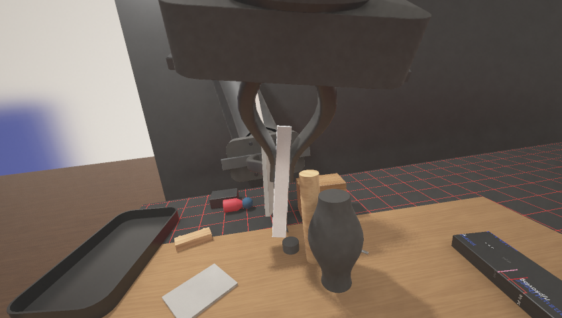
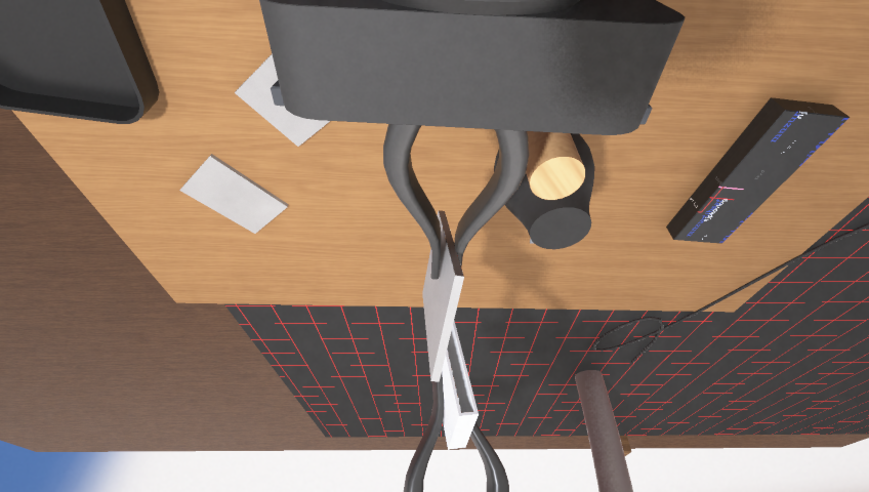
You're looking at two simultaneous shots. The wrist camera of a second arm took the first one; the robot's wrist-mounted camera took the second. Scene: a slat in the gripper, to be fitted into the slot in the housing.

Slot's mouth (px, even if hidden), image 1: (280, 173)
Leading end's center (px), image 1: (264, 174)
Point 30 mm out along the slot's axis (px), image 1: (280, 166)
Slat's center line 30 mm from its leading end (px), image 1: (269, 175)
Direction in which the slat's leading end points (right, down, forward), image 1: [-0.06, -0.09, -0.99]
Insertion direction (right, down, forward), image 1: [0.02, 0.14, -0.99]
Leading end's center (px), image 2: (429, 330)
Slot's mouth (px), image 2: (452, 346)
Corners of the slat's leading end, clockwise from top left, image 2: (422, 293), (428, 293), (439, 382), (430, 381)
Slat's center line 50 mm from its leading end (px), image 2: (447, 243)
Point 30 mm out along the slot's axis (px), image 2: (461, 307)
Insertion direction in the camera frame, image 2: [-0.12, 0.77, 0.63]
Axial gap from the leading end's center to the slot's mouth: 9.4 mm
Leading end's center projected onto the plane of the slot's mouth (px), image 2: (427, 341)
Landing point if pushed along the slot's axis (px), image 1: (264, 177)
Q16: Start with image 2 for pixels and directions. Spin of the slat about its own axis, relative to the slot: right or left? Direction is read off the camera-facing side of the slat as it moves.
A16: Left
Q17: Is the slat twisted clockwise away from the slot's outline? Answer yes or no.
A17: Yes
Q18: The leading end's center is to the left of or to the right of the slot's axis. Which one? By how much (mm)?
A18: Left, 13.2 mm
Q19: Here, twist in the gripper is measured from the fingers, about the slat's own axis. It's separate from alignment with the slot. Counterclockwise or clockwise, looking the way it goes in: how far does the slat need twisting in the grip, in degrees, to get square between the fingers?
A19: clockwise, 6.1 degrees
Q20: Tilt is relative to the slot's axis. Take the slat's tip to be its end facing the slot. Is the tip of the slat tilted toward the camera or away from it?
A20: toward
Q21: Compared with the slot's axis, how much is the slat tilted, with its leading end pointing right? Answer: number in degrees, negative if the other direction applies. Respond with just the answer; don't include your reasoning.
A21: -0.5
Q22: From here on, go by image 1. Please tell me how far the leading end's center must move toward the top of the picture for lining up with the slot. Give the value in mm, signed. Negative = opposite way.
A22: 3.0
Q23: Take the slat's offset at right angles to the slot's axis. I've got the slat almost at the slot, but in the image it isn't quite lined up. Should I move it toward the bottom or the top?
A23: top
